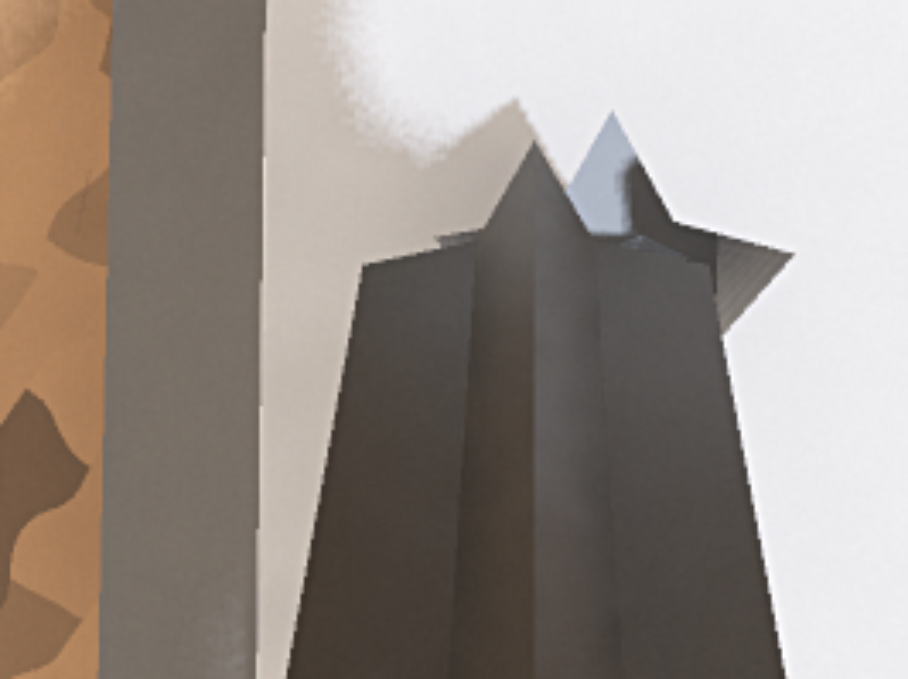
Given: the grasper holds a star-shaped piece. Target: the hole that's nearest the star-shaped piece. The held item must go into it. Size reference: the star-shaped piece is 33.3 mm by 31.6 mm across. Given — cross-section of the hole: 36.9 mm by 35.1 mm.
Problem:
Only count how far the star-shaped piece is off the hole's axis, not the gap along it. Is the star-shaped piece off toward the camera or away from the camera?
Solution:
toward the camera
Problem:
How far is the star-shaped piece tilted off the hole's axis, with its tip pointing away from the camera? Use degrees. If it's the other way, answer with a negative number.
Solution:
-5
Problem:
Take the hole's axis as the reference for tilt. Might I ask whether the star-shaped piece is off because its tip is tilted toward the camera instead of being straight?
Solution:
Yes
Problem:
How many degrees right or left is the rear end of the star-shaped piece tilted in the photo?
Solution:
8° right.
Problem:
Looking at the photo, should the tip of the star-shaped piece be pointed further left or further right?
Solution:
It should be pointed further right.
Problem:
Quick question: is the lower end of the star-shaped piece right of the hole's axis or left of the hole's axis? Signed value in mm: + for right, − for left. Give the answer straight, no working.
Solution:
-7
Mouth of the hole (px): (612, 307)
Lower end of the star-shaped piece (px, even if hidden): (535, 314)
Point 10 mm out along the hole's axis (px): (605, 347)
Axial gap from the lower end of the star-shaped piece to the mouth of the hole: 10 mm
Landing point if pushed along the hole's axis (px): (547, 274)
